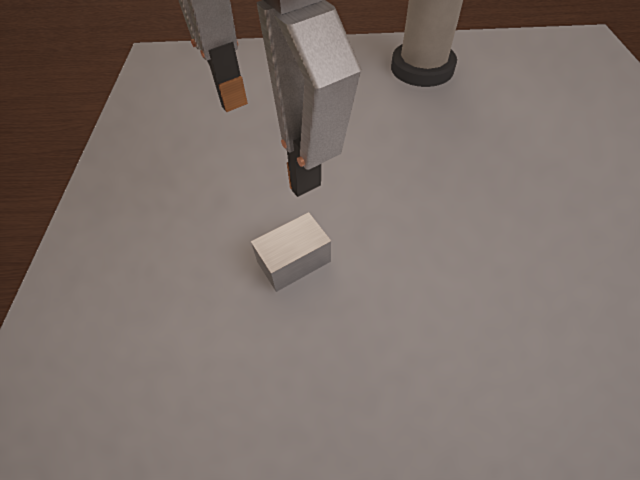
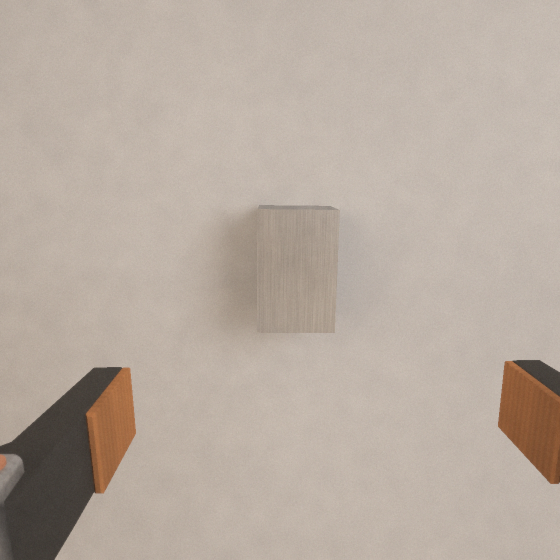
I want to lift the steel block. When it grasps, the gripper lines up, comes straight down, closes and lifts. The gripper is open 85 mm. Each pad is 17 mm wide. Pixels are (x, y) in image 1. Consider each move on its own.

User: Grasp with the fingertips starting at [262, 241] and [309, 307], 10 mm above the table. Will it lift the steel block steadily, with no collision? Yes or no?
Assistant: Yes

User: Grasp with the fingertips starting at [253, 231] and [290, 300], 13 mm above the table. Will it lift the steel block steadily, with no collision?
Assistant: Yes.

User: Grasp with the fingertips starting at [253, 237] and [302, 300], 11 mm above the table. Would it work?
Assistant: Yes.

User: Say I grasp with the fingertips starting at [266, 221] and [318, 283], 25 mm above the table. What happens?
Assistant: It's held firmly, and lifts cleanly.

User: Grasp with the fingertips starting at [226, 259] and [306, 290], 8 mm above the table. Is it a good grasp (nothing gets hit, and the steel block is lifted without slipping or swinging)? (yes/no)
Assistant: no

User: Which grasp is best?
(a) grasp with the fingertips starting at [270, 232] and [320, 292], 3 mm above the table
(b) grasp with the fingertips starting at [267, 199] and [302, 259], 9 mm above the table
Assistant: (a)

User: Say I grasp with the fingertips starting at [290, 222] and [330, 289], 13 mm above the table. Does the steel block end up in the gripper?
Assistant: Yes
